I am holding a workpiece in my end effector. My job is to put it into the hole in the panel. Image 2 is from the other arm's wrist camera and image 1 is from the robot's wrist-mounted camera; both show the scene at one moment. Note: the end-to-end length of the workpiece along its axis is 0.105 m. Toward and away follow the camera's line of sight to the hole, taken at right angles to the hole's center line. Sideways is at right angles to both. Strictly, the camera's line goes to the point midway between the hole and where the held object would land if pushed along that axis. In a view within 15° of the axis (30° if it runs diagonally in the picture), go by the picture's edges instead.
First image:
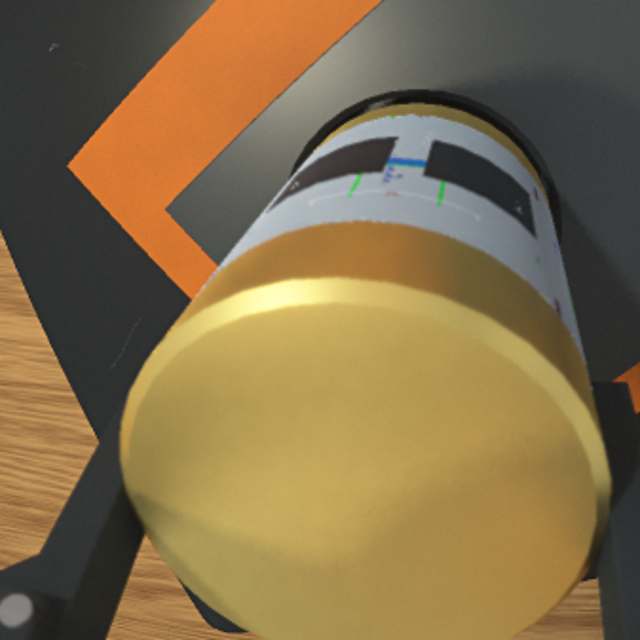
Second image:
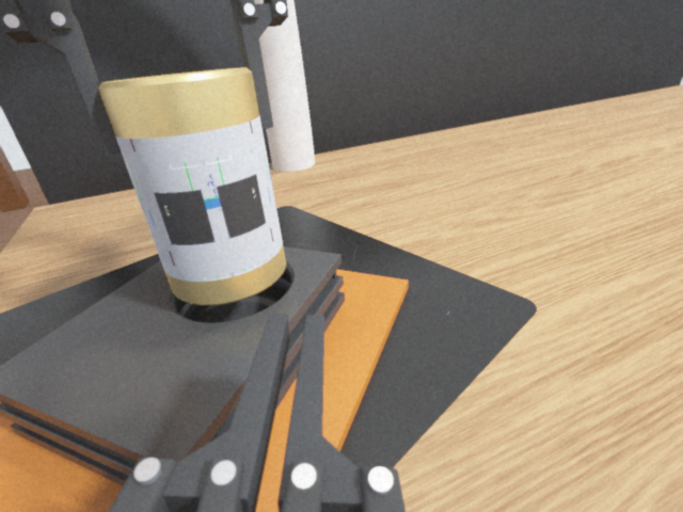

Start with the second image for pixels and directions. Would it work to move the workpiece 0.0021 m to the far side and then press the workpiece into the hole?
Yes. It's already straight, so go ahead.
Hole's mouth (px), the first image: (420, 230)
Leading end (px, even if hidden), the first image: (419, 232)
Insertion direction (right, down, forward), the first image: [0.02, -0.34, 0.94]
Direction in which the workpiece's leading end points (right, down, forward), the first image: [0.02, -0.37, 0.93]
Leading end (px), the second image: (230, 273)
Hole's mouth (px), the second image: (233, 283)
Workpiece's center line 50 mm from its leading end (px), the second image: (209, 191)
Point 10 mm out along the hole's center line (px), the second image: (230, 269)
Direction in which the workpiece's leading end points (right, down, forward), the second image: [0.08, 0.87, 0.48]
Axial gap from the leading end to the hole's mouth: 0.0078 m
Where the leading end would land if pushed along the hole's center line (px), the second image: (233, 285)
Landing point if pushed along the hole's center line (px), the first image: (421, 222)
